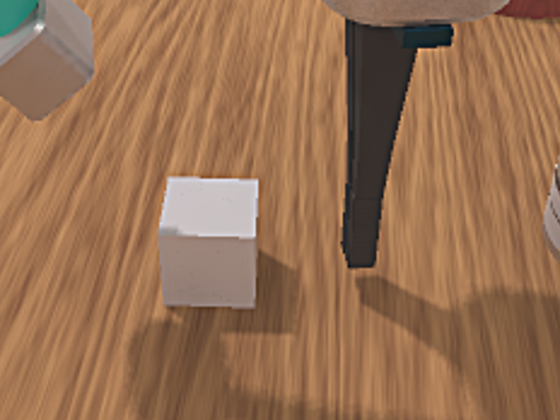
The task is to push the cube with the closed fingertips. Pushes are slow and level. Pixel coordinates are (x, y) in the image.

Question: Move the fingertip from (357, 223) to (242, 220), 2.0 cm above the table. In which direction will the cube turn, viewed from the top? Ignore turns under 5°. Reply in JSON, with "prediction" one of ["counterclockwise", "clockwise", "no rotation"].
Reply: {"prediction": "counterclockwise"}
